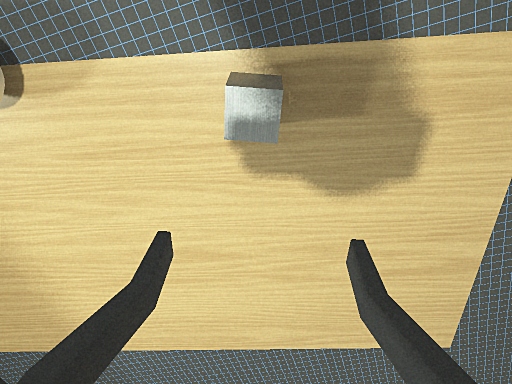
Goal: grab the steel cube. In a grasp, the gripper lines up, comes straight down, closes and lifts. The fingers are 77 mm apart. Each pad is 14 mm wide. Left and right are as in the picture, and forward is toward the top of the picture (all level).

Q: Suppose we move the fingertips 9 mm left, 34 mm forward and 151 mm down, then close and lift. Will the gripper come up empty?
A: No

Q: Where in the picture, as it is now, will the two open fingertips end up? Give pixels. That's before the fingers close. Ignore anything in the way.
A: [202, 77] and [304, 81]

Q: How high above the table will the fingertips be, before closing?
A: 22 mm

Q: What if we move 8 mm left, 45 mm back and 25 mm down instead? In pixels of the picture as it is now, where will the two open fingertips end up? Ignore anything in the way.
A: [179, 275] and [314, 281]

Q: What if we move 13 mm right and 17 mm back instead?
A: [204, 272] and [370, 280]

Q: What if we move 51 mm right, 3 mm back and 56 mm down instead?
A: [284, 187] and [419, 192]
